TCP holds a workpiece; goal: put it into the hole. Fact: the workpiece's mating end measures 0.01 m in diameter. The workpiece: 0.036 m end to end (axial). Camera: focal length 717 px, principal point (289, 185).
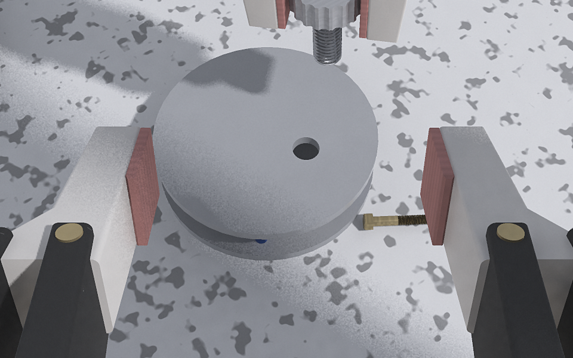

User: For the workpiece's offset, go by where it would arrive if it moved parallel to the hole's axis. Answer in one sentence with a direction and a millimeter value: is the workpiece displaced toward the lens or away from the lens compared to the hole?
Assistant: It is displaced 15 mm away from the lens.
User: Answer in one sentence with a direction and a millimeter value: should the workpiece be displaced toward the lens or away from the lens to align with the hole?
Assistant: It should be displaced 15 mm toward the lens.
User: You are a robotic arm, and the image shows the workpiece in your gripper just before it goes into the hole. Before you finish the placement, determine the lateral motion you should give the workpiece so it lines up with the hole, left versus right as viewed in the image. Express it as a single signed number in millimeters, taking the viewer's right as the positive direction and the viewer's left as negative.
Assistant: -6 mm
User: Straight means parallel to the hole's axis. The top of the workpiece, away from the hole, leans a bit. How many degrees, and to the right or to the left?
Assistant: 3° to the left
